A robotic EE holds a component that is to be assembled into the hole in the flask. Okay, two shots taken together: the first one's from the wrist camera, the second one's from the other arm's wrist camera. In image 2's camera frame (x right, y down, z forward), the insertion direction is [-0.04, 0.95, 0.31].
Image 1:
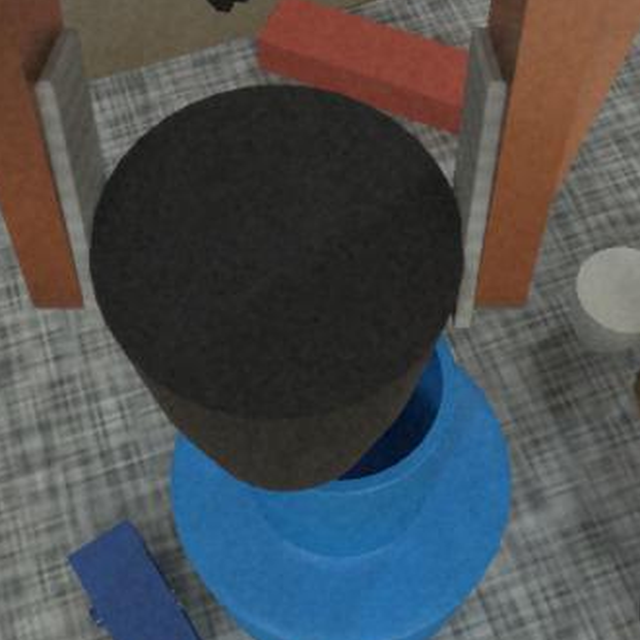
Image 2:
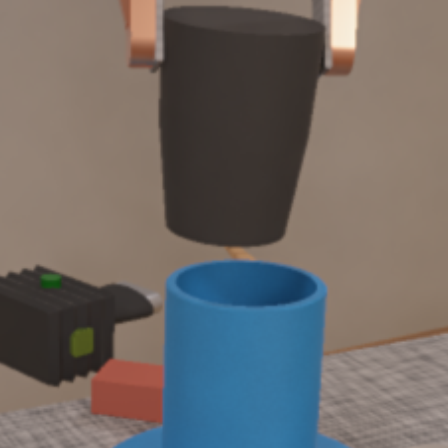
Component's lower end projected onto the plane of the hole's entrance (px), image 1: [292, 435]
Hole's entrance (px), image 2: [246, 283]
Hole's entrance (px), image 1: [338, 379]
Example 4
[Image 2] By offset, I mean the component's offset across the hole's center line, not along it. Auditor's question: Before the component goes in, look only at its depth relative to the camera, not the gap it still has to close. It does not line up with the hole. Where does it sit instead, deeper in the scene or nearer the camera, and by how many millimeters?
Nearer the camera, 10 mm
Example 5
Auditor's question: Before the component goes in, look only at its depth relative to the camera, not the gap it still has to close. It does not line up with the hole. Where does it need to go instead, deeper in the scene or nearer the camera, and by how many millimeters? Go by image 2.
Deeper in the scene, 10 mm
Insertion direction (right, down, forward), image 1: [0.03, 0.40, 0.92]
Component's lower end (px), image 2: [225, 227]
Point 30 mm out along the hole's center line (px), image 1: [337, 286]
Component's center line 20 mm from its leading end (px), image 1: [283, 341]
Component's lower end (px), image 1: [286, 397]
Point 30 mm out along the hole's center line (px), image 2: [252, 151]
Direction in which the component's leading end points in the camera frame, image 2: [-0.09, 0.93, 0.35]
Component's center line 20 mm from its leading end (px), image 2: [233, 135]
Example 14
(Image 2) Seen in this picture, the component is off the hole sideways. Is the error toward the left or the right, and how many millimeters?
Toward the left, 5 mm
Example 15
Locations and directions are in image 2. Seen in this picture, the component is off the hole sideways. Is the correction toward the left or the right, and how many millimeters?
Toward the right, 5 mm
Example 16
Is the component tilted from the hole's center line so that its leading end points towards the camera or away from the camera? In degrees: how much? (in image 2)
2° away
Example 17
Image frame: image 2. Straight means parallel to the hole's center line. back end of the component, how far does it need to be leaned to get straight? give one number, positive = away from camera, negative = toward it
+2°
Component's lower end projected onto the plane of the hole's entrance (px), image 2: [222, 296]
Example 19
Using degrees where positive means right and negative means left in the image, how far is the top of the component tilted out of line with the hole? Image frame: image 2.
3°
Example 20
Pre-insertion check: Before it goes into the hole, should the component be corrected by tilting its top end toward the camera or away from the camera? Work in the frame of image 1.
Its top end should be tilted 3° away from the camera.
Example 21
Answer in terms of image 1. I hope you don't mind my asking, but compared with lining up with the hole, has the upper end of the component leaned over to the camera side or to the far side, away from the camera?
Camera side
